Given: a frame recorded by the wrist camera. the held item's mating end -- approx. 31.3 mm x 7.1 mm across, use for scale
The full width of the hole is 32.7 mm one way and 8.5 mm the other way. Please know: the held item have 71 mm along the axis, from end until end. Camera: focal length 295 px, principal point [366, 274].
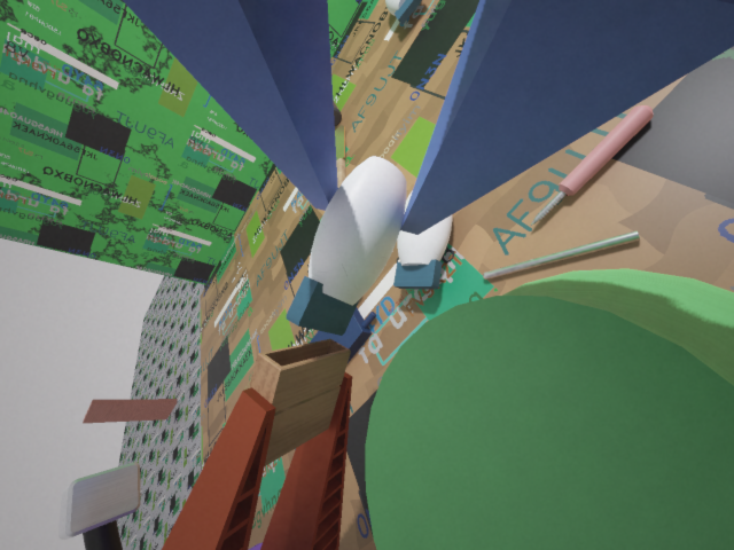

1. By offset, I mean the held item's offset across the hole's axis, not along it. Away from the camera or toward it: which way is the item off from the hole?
away
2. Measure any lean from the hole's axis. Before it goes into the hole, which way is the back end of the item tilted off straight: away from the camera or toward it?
The back end is tilted 12° away from the camera.
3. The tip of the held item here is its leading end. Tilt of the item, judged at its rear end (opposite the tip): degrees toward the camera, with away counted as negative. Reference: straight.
-12°
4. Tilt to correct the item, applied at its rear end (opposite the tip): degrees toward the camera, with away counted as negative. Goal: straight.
12°
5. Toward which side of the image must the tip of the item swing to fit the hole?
Right
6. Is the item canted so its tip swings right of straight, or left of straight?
Left
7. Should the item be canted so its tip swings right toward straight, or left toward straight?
Right
